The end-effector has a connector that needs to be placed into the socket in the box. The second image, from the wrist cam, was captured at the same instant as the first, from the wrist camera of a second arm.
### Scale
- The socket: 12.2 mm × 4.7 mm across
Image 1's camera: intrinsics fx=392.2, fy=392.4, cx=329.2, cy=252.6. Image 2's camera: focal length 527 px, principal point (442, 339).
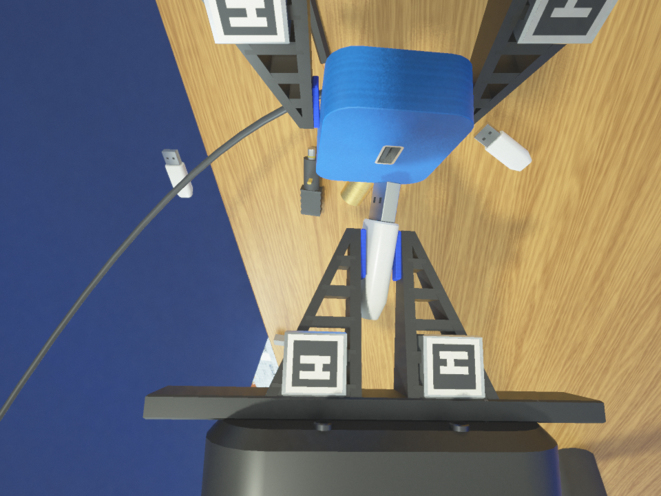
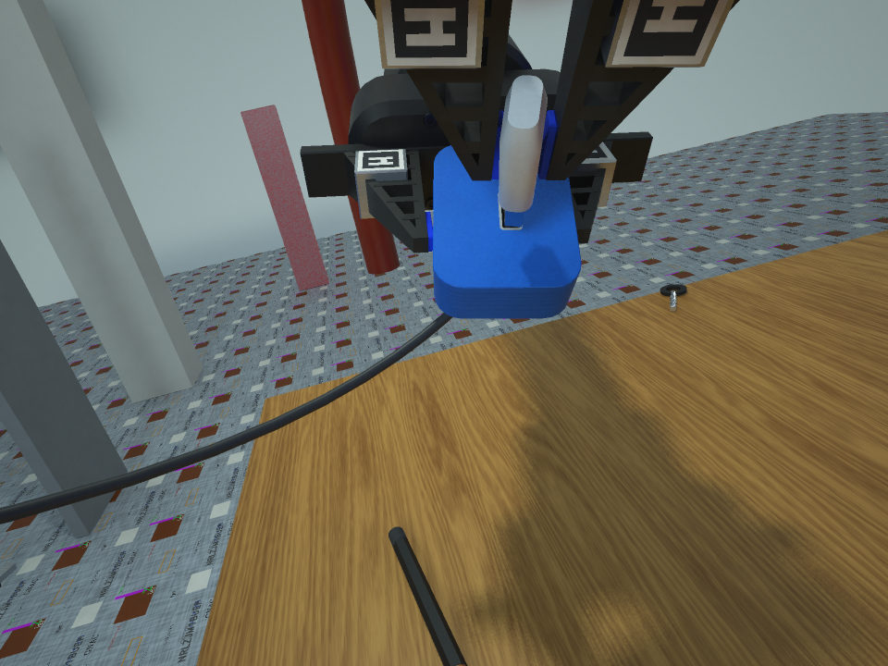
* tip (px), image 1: (387, 182)
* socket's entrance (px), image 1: (388, 155)
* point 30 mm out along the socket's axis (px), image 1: (387, 253)
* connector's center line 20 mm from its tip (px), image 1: (376, 246)
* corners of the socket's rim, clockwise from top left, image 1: (385, 146), (401, 147), (391, 163), (376, 162)
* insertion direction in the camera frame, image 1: [0.03, -0.99, 0.16]
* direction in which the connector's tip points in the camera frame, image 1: [0.14, -0.98, -0.11]
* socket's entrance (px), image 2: (509, 210)
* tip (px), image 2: (516, 205)
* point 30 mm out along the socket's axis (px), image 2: (524, 120)
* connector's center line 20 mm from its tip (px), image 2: (519, 165)
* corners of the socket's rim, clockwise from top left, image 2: (500, 193), (517, 193), (520, 228), (502, 228)
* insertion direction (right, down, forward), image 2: [0.01, 0.46, 0.89]
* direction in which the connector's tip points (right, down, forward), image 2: [0.10, 0.19, 0.98]
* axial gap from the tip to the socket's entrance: 7.0 mm
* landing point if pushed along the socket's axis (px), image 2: (512, 222)
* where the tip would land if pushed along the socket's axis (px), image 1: (387, 161)
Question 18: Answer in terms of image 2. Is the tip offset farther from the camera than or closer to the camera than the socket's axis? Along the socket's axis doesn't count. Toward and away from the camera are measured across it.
closer
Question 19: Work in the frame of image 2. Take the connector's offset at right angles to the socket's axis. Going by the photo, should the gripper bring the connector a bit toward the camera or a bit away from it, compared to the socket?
A bit away from the camera, 4.2 mm.
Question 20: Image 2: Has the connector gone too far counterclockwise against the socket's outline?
No
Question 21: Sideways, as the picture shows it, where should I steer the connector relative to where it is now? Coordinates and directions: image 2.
Further left
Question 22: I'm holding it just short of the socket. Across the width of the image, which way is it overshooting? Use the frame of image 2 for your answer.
To the right.
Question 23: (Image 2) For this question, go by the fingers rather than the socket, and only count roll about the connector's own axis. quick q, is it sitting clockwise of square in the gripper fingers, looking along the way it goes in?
yes
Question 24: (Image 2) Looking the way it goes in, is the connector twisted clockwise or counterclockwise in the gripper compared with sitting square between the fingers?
It's twisted clockwise in the gripper.
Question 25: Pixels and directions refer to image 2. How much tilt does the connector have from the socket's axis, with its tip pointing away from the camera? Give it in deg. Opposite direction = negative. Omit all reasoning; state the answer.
+17
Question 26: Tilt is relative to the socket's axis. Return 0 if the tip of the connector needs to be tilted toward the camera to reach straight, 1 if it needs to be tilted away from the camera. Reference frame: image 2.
0
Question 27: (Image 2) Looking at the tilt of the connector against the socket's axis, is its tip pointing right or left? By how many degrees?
2° right
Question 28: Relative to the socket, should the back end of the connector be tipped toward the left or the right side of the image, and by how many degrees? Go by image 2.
Toward the right side, 2 degrees
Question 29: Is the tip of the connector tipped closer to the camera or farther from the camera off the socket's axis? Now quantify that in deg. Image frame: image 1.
15° closer
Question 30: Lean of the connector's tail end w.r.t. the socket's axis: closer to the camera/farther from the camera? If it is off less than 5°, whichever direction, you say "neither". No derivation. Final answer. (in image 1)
farther
